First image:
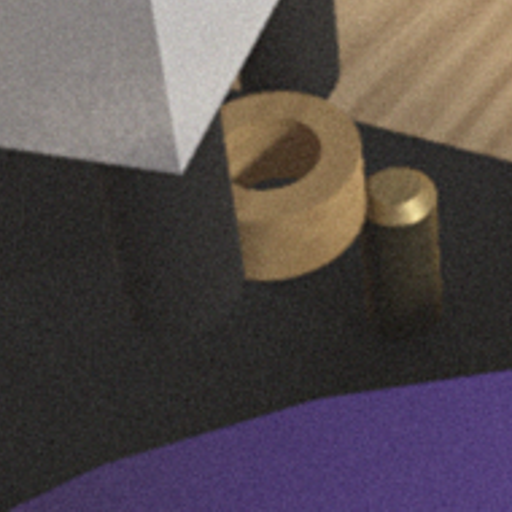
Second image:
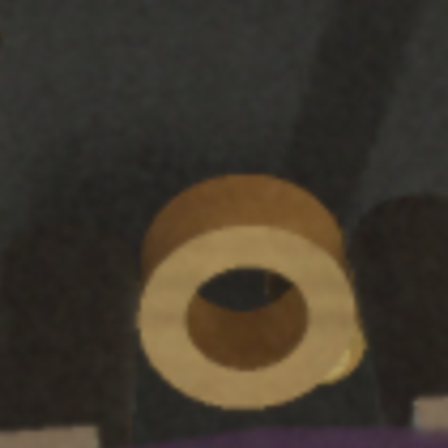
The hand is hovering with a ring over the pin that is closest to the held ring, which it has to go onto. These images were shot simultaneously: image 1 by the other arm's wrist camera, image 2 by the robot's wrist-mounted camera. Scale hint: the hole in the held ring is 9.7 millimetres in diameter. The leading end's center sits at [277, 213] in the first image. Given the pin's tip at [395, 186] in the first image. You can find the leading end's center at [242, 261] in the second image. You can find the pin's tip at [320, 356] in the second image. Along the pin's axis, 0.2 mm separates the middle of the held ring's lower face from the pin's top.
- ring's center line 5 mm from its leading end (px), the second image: [245, 297]
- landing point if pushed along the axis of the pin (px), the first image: [277, 214]
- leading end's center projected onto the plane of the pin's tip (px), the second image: [242, 260]

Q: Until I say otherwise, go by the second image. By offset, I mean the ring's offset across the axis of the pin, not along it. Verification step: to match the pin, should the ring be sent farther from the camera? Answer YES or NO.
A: YES
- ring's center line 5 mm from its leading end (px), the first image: [272, 175]

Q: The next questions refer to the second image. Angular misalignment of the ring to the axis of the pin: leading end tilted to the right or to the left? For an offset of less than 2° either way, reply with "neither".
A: neither
